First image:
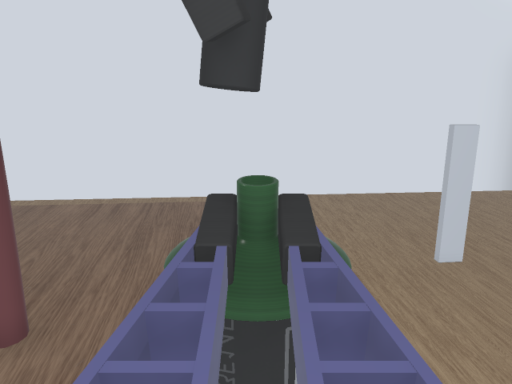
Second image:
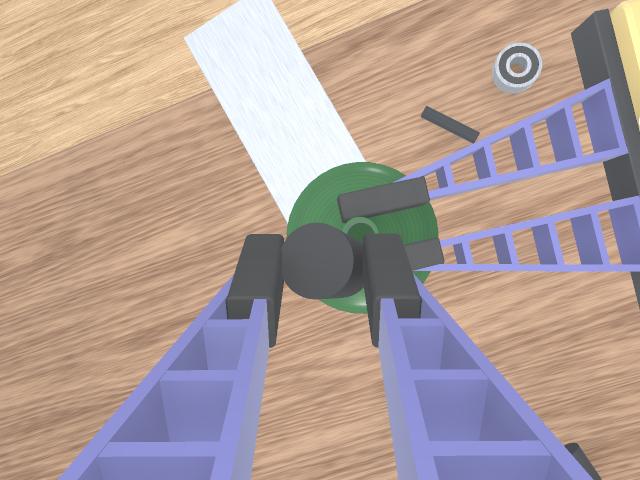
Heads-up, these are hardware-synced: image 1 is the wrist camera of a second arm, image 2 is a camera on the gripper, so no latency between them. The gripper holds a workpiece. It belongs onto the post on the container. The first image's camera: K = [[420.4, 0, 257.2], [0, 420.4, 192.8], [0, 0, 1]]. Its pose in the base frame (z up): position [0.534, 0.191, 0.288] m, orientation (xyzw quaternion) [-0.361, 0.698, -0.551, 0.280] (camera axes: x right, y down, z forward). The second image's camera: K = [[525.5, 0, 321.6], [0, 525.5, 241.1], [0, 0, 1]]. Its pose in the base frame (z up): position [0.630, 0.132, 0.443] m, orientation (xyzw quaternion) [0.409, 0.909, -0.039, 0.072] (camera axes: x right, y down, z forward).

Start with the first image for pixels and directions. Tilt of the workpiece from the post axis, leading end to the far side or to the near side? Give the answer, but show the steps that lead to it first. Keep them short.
If it were straight, the workpiece would be seen about 86° from end-on
It's seen about 93° from end-on
Its back end leans 93 - 86 = 7° to the far side, so its leading end points to the near side
=> Near side
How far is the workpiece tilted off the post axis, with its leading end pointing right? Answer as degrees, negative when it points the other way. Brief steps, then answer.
Leading end at (229, 88)
10 mm back along its center line: (232, 54)
If it were straight, that would be at (228, 54)
The difference has a component of 3.5 px right
At about 3.32 px/mm, that's 3.5 / 3.32 = 1.1 mm
Its back end leans asin(1.1 / 10) = 6° that way, so its leading end points left
=> -6
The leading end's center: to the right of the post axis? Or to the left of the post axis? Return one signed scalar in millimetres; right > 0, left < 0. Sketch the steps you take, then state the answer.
Leading end at (229, 88), post at (257, 180)
Gap along the axis ≈ 27.3 mm
Pushed straight on, it lands at (231, 174)
Its miss has a component of 26.4 px left
Scale that way ≈ 3.14 px/mm
Offset = 26.4 / 3.14 = 8.4 mm
=> -8.4
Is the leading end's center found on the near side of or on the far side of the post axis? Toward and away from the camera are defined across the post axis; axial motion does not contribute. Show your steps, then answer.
Leading end at (229, 88), post at (257, 180)
Gap along the axis ≈ 27.3 mm
Pushed straight on, it lands at (231, 174)
Its miss has a component of 6.2 px to the far side
Scale that way ≈ 0.83 px/mm
Offset = 6.2 / 0.83 = 7.5 mm
=> Far side
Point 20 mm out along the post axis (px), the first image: (257, 115)
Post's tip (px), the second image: (359, 235)
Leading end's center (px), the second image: (340, 266)
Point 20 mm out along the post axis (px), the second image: (358, 233)
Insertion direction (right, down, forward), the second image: [0.10, 0.02, 1.00]
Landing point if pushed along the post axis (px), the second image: (345, 264)
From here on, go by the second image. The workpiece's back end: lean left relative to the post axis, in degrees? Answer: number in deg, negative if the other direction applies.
8
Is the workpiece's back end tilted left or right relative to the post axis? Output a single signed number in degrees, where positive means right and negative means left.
-8
